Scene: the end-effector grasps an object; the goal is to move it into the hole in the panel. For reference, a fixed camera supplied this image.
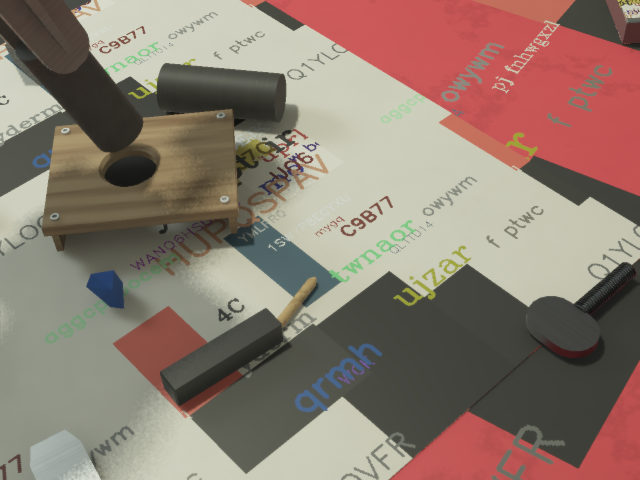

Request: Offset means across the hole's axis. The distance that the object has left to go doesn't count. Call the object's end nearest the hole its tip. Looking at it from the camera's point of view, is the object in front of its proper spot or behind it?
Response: behind
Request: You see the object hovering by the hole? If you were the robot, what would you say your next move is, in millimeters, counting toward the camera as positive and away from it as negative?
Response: +7 mm
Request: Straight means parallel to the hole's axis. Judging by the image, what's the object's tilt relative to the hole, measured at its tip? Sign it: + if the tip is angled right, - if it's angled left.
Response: 20°
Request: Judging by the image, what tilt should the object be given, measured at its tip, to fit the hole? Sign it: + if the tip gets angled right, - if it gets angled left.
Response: -20°
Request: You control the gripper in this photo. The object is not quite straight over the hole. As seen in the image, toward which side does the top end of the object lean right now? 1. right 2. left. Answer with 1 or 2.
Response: 2
